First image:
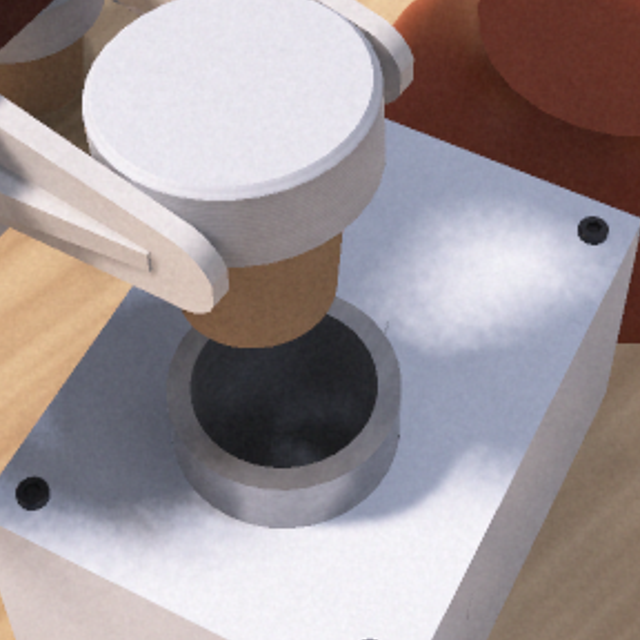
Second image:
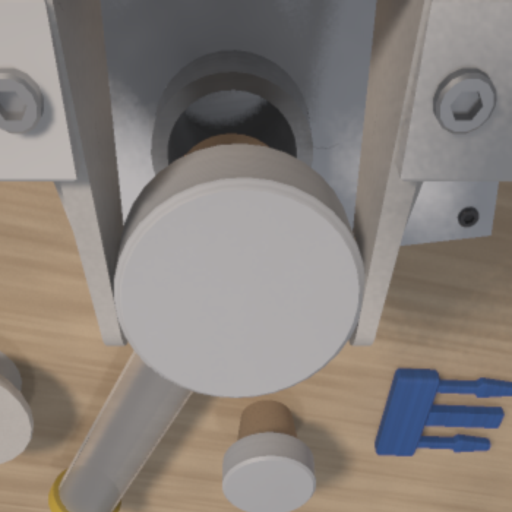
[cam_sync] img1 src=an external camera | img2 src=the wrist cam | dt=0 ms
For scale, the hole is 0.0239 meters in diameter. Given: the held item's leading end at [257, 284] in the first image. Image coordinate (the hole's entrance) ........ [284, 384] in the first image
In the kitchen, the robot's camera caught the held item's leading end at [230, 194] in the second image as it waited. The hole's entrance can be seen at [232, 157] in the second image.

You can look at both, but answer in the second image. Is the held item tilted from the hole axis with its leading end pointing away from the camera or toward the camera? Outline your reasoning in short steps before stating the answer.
If it were straight, the held item would be seen about 29° from end-on
It's seen about 24° from end-on
Its rear end leans 29 - 24 = 5° toward the camera, so its leading end points away from the camera
So: Away

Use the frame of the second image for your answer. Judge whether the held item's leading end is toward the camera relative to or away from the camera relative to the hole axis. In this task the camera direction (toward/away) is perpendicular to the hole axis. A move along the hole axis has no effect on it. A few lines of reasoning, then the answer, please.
The second image: leading end at [230, 194], hole at [232, 157]
The first image: leading end at [257, 284], hole at [284, 384]
Let g be the gap along the axis, d the offset away from the second image's camera, and s the offset to the right in the second image
s ≈ -0.1 mm
In the second image it looks 5.6 mm out along the axis: 0.44 g + 0.9 d = 5.6
In the first image it looks 12.0 mm out along the axis: 0.52 g - 0.54 d + 0.66 s = 12.0
Solving: g = 19.7 mm, d = -3.4 mm
So: Toward

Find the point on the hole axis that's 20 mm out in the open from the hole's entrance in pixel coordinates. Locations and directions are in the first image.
[279, 295]

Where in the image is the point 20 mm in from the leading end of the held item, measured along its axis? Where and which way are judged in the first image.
[242, 168]

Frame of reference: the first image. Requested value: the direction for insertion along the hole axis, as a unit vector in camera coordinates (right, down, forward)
[0.00, 0.63, 0.78]

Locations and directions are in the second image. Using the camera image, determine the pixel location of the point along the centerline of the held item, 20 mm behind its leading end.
[236, 253]

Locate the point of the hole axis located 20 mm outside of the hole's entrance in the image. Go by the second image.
[231, 213]

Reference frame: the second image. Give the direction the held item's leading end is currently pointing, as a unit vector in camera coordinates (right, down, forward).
[-0.05, -0.67, 0.74]

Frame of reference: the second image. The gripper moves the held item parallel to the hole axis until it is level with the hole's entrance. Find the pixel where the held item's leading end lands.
[231, 139]

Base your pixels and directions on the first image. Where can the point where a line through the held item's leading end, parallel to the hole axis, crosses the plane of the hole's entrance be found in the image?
[262, 372]
